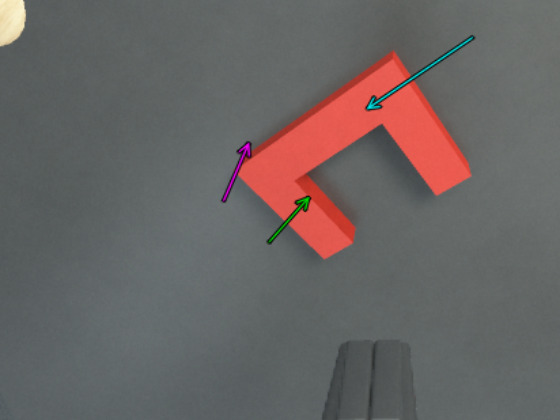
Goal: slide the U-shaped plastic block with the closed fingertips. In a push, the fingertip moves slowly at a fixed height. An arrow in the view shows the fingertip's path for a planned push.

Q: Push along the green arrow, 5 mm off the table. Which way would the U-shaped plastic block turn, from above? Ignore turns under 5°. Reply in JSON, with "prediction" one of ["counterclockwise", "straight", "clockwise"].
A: {"prediction": "straight"}
